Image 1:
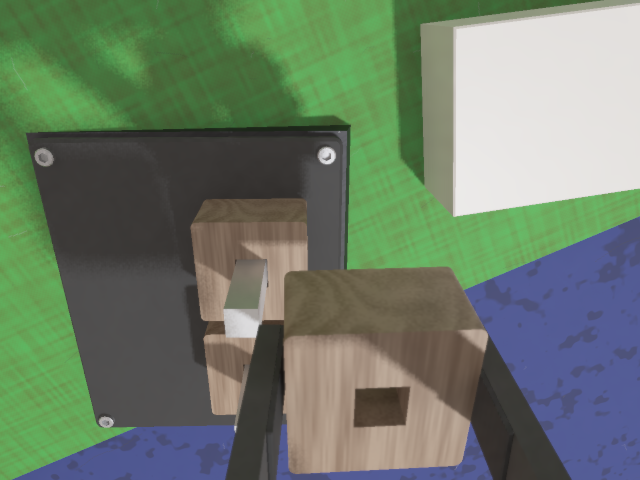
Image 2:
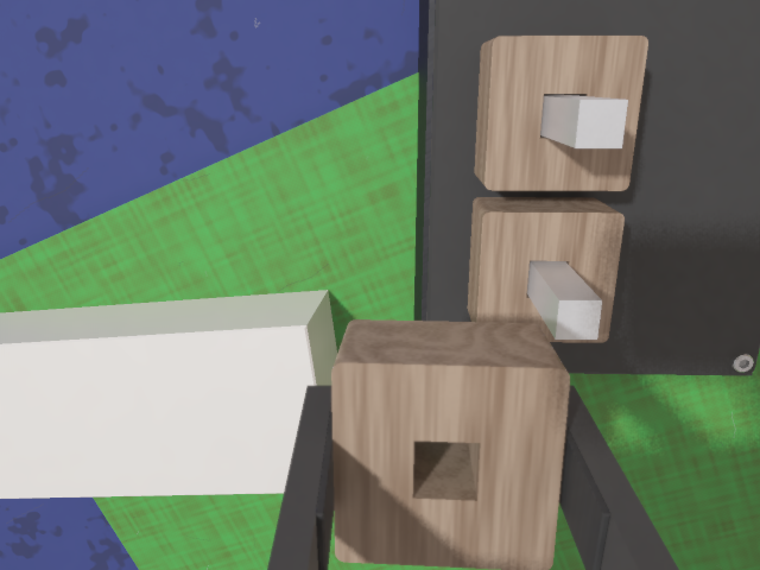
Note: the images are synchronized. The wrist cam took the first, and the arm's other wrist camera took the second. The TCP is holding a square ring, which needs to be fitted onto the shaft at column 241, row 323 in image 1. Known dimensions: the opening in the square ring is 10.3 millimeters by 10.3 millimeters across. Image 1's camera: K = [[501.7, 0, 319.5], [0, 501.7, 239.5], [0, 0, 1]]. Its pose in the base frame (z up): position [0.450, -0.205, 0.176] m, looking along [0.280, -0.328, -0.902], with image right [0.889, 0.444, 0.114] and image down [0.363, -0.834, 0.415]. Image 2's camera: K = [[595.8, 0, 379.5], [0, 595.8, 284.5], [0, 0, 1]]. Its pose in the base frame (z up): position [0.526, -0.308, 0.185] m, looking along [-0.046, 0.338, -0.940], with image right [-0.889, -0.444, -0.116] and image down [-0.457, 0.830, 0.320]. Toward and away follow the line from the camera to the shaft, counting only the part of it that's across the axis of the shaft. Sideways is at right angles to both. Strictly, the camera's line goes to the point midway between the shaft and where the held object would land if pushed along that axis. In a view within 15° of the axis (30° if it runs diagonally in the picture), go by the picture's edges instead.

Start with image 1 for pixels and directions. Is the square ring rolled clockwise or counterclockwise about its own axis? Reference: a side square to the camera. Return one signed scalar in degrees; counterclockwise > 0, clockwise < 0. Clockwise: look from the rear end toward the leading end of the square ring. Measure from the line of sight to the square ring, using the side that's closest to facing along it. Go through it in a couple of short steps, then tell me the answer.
Across its leading end, its midline runs from (286, 338) to (443, 332)
Square to the camera, that would run from (288, 351) to (443, 319)
So it's rolled about 12° clockwise
Answer: -12
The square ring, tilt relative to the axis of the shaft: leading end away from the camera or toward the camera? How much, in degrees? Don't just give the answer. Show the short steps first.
If it were straight, the square ring would be seen about 36° from end-on
It's seen about 40° from end-on
Its rear end leans 40 - 36 = 4° away from the camera, so its leading end points toward the camera
Answer: toward, 4°
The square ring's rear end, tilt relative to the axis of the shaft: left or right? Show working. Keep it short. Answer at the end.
Leading end at (365, 335)
20 mm back along its center line: (380, 402)
If it were straight, that would be at (376, 397)
The difference has a component of 3.9 px right
At about 5.21 px/mm, that's 3.9 / 5.21 = 0.7 mm
Its rear end leans asin(0.7 / 20) = 2° that way, so its leading end points left
Answer: right
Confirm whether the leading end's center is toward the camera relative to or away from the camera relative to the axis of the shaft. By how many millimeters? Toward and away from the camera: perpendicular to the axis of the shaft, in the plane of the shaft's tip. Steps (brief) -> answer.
Image 1: leading end at (365, 335), shaft at (241, 323)
Image 2: leading end at (441, 409), shaft at (578, 320)
Let g be the gap along the axis, d the offset away from image 1's camera, and s the offset to the right in image 1
s ≈ 30.6 mm
In image 1 it looks -2.3 mm out along the axis: 0.57 g + 0.81 d - 0.16 s = -2.3
In image 2 it looks -0.6 mm out along the axis: 0.46 g - 0.67 d - 0.59 s = -0.6
Solving: g = 21.0 mm, d = -11.6 mm
Answer: toward, 11.6 mm
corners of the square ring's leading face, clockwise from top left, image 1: (283, 270), (453, 265), (434, 390), (288, 396)
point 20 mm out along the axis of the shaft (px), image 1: (231, 371)
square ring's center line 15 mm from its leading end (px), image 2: (444, 450)
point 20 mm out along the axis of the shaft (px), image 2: (609, 360)
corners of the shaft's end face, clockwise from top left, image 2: (559, 300), (602, 300), (597, 339), (555, 339)
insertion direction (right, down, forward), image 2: [0.03, -0.32, 0.95]
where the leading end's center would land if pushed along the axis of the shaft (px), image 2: (434, 361)
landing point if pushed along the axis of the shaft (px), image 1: (357, 288)
